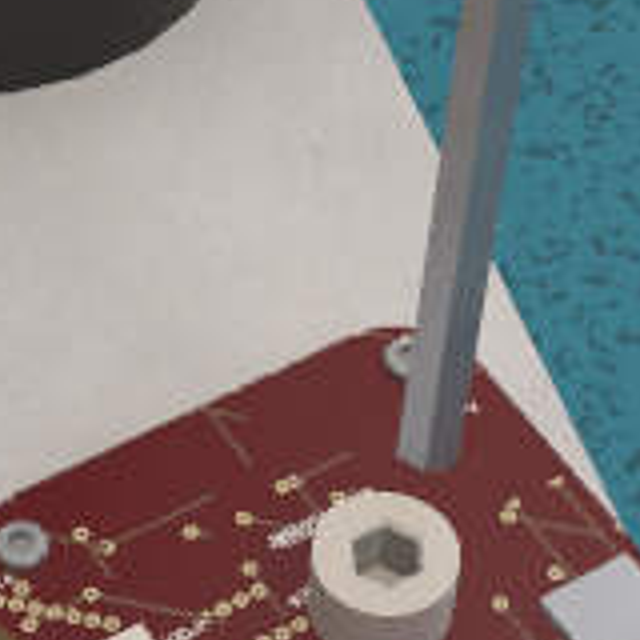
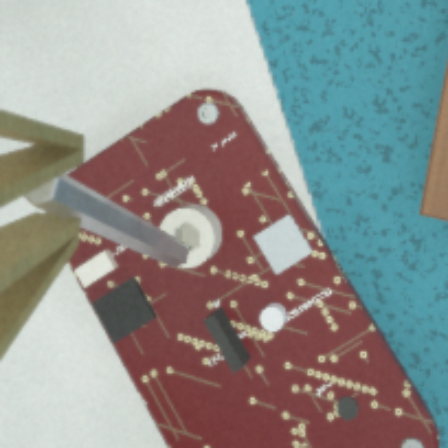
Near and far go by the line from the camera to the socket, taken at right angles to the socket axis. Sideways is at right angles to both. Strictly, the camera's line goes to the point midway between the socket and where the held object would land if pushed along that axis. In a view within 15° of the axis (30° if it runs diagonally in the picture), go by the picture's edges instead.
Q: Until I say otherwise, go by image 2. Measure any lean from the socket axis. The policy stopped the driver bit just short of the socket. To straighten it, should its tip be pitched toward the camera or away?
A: Its tip should be pitched toward the camera.
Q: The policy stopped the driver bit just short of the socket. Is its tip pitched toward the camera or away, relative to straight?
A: Its tip is pitched away from the camera.
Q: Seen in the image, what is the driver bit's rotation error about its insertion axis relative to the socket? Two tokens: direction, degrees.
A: clockwise 13
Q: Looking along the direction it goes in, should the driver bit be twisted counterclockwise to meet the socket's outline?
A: Yes.
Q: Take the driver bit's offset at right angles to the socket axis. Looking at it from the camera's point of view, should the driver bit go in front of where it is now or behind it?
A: behind
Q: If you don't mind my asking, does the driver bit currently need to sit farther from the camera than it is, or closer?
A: farther
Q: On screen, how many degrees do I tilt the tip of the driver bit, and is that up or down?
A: 11°, up
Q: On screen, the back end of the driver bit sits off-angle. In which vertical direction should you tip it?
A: Down
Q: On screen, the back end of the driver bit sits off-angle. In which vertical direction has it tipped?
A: Up
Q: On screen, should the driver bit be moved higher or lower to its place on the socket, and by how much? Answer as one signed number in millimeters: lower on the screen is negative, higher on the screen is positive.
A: +1.6 mm
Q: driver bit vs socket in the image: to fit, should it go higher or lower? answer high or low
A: high
